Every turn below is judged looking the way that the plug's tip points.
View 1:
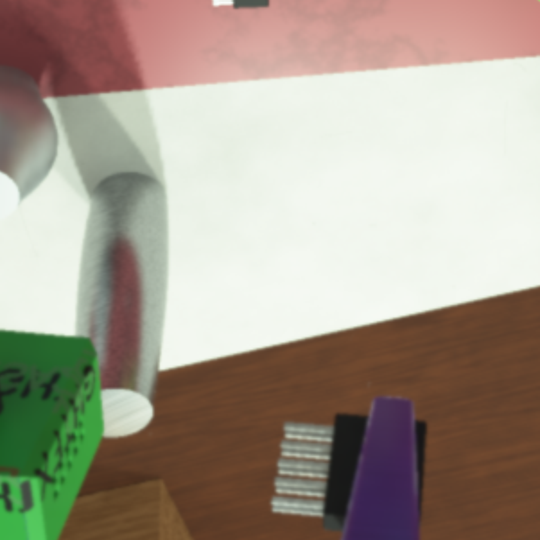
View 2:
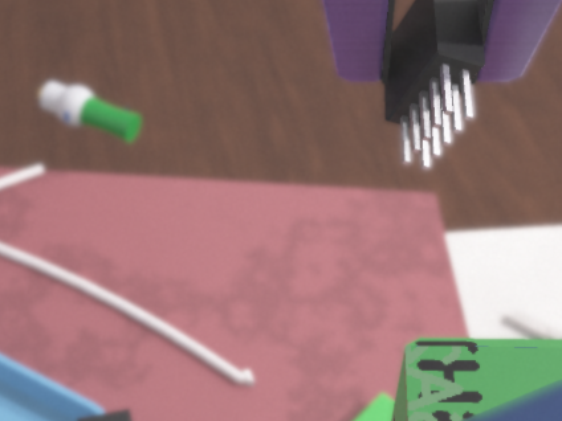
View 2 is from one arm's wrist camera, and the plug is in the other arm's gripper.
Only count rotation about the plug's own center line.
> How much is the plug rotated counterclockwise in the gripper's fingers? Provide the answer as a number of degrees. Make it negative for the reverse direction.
22

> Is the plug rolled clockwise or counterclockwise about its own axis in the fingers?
counterclockwise
